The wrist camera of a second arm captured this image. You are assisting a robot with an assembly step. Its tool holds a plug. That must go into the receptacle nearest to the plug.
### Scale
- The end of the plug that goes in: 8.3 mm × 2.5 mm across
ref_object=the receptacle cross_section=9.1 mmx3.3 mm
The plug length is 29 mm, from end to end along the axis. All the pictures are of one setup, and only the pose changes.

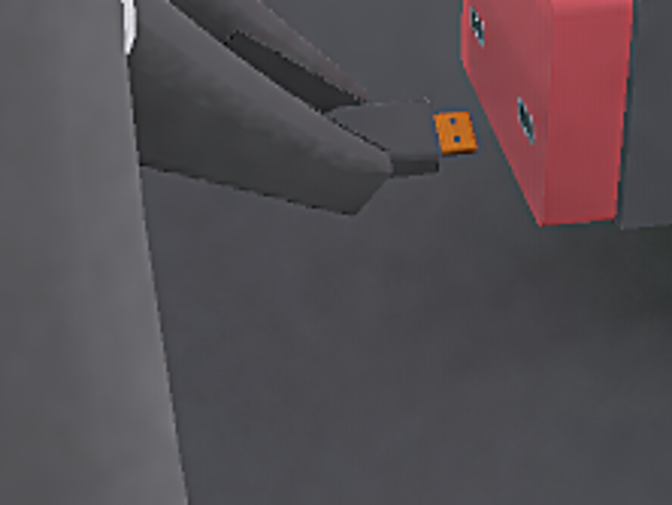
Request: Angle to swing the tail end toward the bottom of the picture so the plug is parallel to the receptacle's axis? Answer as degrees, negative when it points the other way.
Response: 0.0

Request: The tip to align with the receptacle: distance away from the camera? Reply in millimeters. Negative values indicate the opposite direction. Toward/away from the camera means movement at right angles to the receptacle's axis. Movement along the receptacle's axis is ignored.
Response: 1.5

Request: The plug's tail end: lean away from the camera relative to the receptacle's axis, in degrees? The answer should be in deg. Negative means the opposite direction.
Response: 0.0

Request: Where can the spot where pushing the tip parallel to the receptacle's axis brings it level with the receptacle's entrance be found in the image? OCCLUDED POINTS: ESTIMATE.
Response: [528, 126]

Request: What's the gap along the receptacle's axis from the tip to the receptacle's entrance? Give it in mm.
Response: 10.3 mm

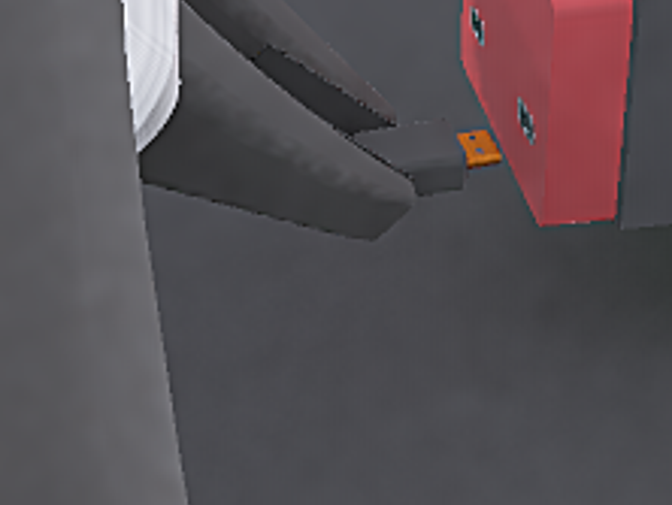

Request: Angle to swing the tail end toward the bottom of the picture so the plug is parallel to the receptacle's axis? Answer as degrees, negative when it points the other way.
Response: -3.8

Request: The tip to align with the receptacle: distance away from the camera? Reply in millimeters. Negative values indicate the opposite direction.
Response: 3.5

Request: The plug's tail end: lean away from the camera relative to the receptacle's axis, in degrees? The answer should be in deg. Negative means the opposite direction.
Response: -5.0

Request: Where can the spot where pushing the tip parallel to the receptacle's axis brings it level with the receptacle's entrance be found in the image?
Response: [533, 142]

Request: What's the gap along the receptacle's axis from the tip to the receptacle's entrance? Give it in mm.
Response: 7.3 mm

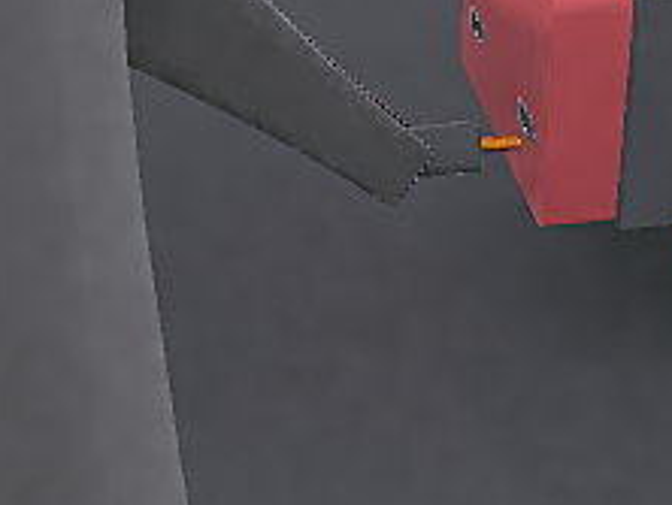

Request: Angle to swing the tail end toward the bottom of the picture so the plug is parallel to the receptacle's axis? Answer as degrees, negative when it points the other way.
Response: -0.1

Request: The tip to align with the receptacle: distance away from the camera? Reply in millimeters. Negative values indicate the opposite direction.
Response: 9.6

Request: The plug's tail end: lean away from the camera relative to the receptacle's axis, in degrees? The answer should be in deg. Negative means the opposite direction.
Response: 0.0

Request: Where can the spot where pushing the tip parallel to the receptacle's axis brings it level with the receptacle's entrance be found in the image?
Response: [542, 139]

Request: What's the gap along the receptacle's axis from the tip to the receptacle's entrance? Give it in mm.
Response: 5.0 mm

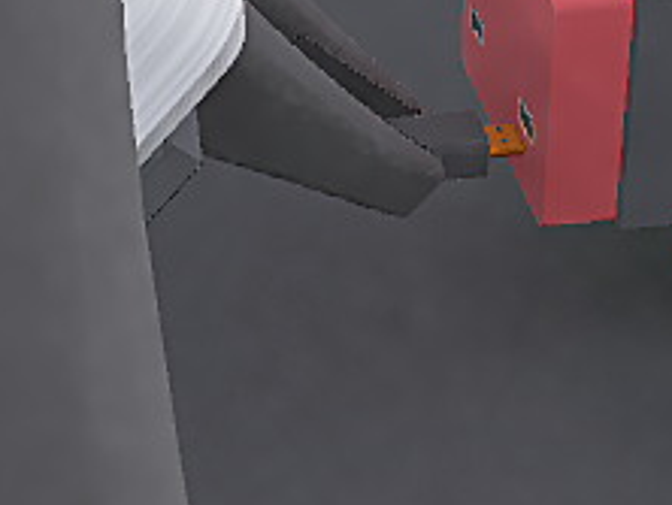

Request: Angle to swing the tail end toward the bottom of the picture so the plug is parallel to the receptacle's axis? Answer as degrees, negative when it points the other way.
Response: 0.0

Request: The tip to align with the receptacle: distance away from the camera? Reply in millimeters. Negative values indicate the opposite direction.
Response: -6.2

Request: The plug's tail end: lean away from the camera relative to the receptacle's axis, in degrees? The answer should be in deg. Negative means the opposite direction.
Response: 0.0

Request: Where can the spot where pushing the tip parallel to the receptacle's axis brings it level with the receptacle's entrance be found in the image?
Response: [519, 138]

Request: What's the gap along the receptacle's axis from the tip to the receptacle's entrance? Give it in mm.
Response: 0.2 mm

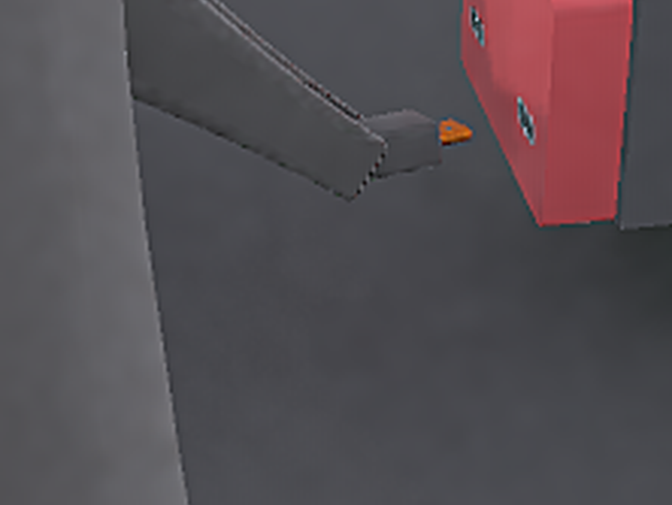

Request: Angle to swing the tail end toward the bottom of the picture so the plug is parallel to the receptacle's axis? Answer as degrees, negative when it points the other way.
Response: -5.3

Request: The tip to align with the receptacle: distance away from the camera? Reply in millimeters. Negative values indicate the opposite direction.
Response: -1.3

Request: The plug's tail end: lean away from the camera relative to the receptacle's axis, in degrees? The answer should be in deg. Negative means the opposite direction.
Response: -14.6

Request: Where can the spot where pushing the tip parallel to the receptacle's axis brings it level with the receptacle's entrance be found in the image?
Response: [524, 123]

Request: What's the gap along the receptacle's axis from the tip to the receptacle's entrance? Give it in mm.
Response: 11.7 mm

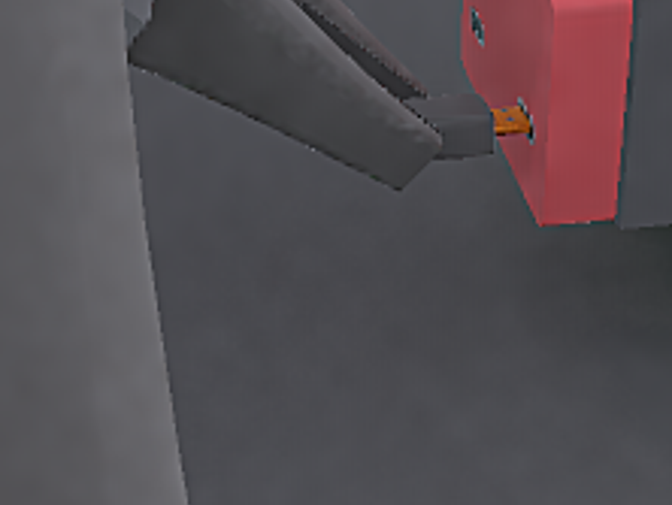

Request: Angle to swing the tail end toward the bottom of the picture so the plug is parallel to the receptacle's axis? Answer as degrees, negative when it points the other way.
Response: 0.0

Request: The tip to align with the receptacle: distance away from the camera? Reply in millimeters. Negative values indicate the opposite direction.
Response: 0.2

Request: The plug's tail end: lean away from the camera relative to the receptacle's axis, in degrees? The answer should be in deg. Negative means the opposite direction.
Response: 0.0

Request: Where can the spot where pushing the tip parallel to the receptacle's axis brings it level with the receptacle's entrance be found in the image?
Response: [525, 119]

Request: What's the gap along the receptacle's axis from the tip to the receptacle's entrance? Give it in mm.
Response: 0.1 mm

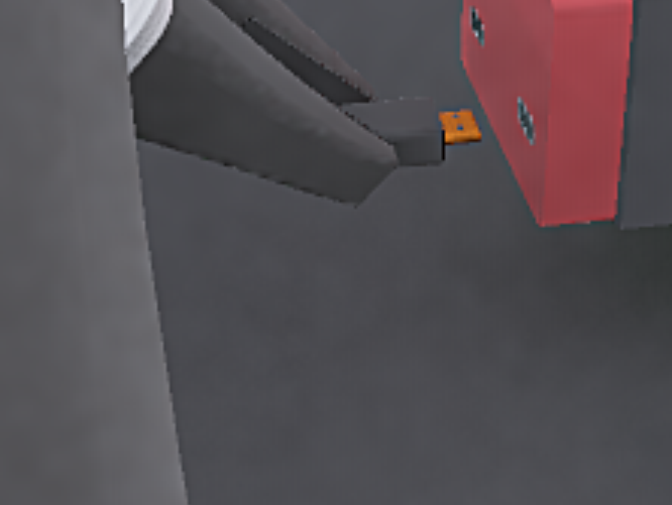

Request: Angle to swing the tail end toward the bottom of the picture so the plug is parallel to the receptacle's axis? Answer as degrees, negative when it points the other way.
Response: 0.0

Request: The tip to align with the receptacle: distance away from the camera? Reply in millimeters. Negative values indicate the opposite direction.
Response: 0.0

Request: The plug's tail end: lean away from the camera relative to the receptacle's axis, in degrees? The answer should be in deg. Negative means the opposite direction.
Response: 0.0

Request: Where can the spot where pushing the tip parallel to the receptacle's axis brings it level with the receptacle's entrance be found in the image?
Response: [525, 120]

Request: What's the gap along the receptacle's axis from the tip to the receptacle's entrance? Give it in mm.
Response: 9.3 mm

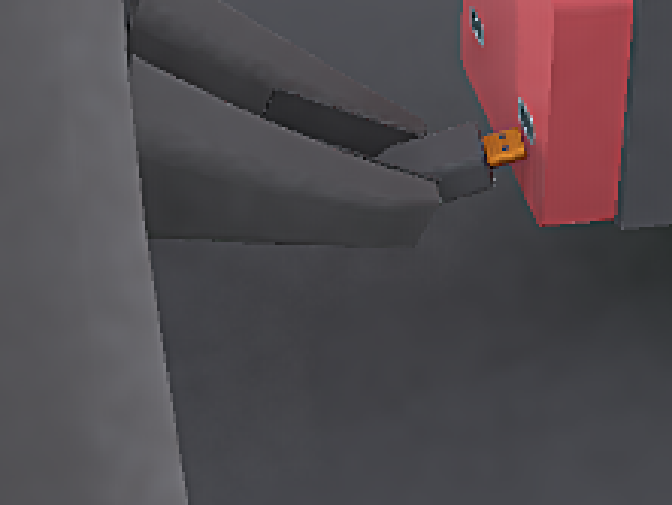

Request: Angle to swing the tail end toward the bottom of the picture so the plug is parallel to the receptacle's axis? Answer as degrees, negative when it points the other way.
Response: -11.3

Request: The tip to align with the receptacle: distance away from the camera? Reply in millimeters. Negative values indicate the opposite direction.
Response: -1.1

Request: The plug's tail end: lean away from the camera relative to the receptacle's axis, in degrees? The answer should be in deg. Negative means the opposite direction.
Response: 15.3

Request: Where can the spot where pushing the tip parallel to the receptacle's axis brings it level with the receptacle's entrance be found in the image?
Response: [527, 141]

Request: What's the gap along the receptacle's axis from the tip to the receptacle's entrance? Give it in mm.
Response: 0.8 mm
